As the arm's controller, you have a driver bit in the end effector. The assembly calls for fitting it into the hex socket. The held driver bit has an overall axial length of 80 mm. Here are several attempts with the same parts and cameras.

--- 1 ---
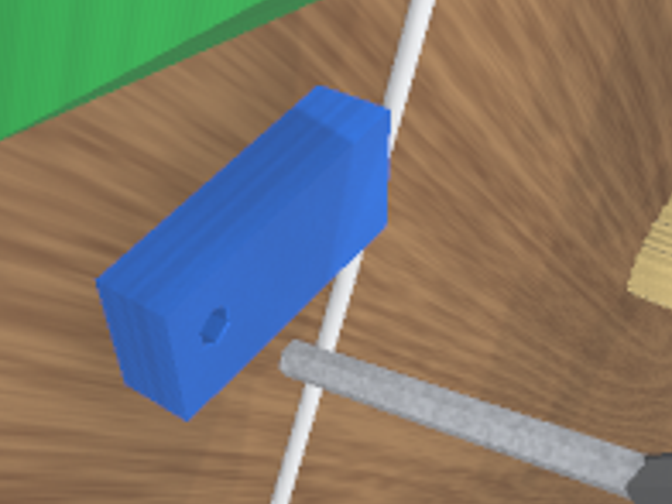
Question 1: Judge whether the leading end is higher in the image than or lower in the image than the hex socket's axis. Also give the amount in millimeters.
0.9 mm higher
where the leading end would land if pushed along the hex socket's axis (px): (227, 325)

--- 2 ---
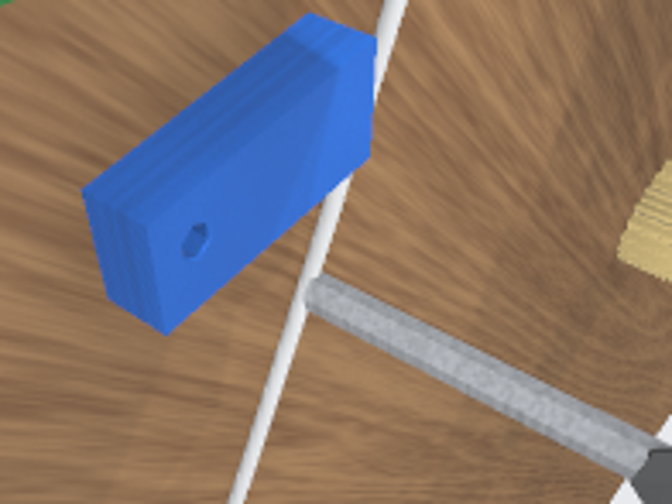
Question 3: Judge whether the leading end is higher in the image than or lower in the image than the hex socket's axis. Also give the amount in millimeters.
1.8 mm higher
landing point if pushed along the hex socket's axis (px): (197, 226)

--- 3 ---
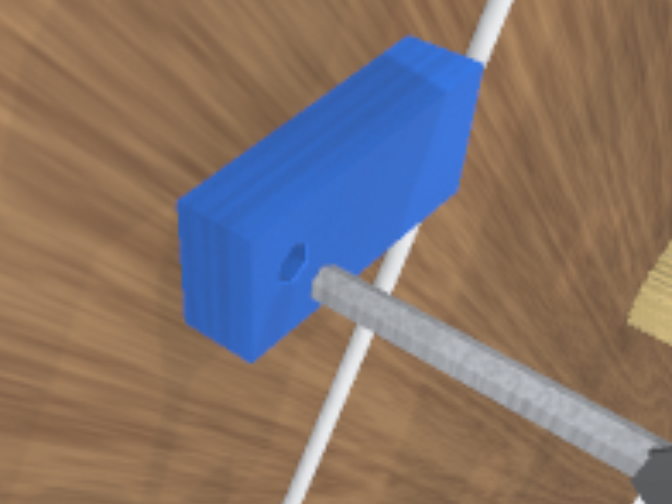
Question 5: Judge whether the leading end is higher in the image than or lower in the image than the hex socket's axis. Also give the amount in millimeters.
0.2 mm lower
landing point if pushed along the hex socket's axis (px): (293, 265)

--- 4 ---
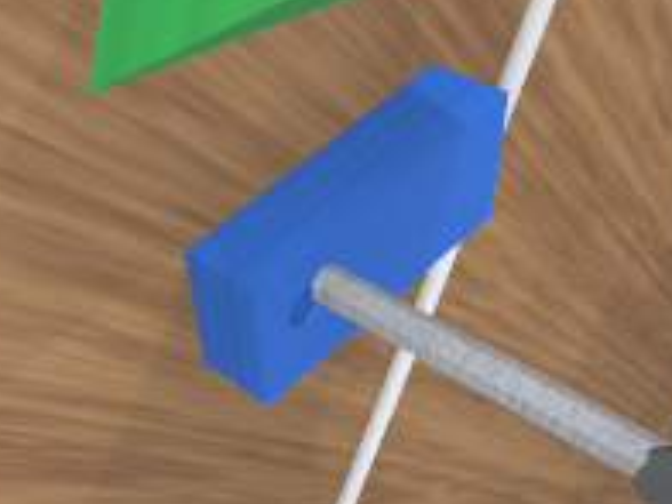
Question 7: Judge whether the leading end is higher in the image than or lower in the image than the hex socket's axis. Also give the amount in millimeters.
3.9 mm higher
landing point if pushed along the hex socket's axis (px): (319, 279)

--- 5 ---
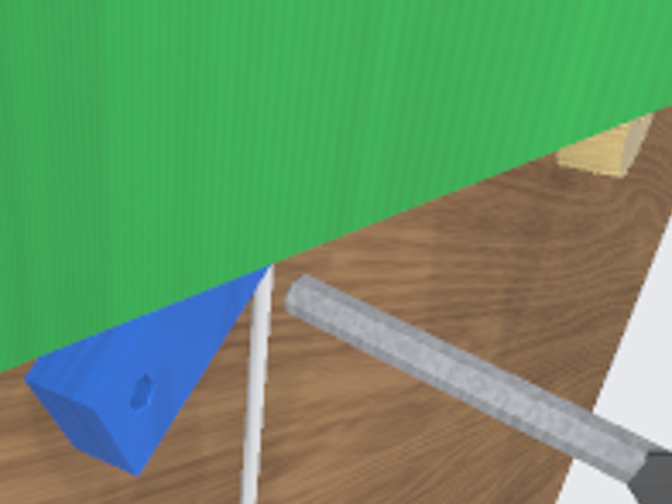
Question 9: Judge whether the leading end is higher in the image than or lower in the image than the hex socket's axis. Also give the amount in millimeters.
18.9 mm higher
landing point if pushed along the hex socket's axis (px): (152, 248)
